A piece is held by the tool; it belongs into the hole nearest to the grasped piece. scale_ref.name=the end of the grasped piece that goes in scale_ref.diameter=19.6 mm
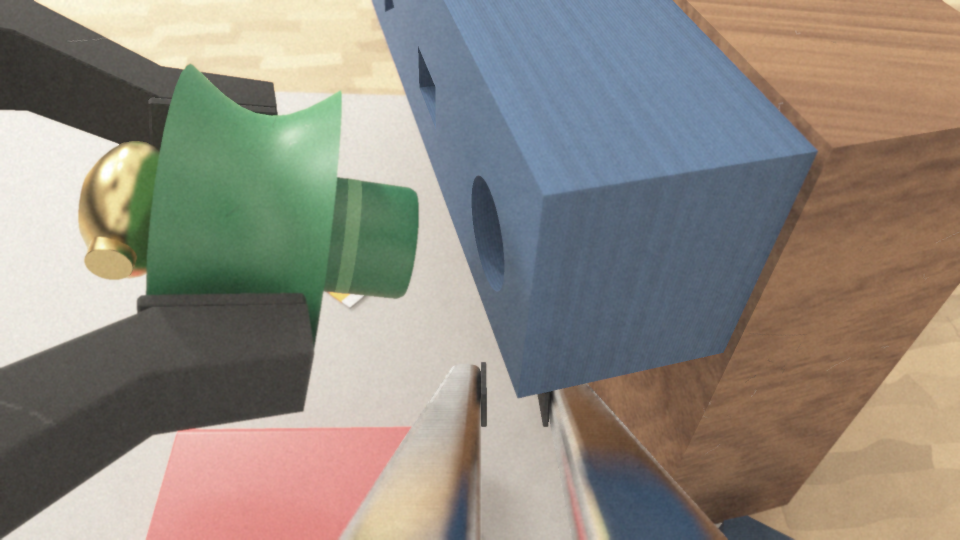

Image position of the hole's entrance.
(486, 233)

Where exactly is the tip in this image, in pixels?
(407, 243)

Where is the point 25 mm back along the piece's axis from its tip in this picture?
(259, 225)

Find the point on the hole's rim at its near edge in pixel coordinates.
(501, 231)

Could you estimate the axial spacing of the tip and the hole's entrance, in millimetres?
13.9

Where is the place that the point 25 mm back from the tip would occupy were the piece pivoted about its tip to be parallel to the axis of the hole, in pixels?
(261, 268)

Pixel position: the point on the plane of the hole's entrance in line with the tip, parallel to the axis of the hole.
(484, 230)

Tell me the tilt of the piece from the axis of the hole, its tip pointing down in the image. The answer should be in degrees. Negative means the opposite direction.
16.5

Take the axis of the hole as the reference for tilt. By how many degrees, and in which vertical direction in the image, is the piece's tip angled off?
16.5° down

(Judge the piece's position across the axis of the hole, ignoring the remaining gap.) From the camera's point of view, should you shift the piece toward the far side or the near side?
The near side

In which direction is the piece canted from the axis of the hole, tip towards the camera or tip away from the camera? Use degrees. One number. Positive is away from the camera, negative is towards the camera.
3.2

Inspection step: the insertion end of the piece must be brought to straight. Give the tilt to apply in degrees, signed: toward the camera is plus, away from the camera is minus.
3.2°

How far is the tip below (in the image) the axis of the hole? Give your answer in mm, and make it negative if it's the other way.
-0.6
